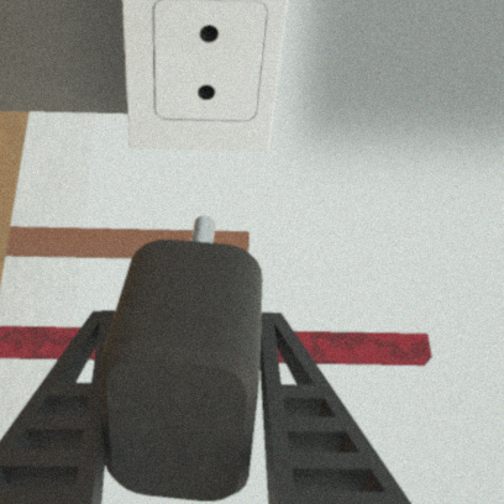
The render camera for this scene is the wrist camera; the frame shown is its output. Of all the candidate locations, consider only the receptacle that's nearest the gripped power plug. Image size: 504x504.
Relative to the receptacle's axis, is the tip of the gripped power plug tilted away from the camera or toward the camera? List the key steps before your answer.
Tip at (203, 261)
30 mm back along its center line: (187, 359)
If it were straight, that would be at (204, 381)
The difference has a component of 18.9 px toward the camera
At about 3.23 px/mm, that's 18.9 / 3.23 = 5.9 mm
Its back end leans asin(5.9 / 30) = 11° that way, so its tip points away from the camera
=> Away

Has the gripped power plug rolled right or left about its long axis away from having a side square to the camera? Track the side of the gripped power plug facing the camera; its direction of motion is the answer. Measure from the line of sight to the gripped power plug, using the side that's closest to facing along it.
Left

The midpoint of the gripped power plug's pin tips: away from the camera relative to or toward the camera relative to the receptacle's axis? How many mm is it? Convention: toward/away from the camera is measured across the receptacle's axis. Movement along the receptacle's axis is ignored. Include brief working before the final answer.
Tip at (203, 261), receptacle at (207, 64)
Gap along the axis ≈ 79.5 mm
Pushed straight in, it lands at (201, 63)
Its miss has a component of 0.7 px toward the camera
Scale that way ≈ 3.08 px/mm
Offset = 0.7 / 3.08 = 0.2 mm
=> 0.2 mm toward

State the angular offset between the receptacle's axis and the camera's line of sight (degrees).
30
